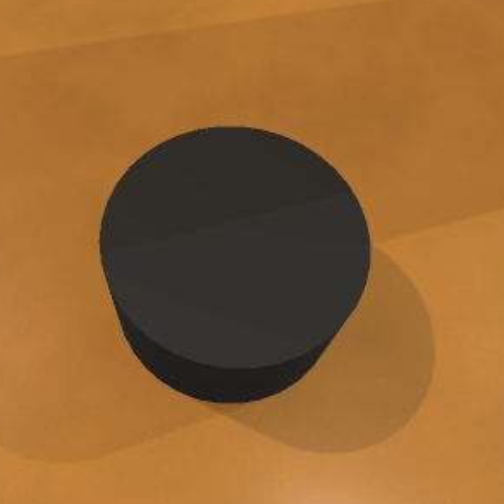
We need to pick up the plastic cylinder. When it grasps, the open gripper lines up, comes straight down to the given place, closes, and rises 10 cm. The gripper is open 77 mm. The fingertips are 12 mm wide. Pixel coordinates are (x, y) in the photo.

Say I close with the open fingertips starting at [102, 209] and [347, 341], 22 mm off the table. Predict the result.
It's held firmly, and lifts cleanly.
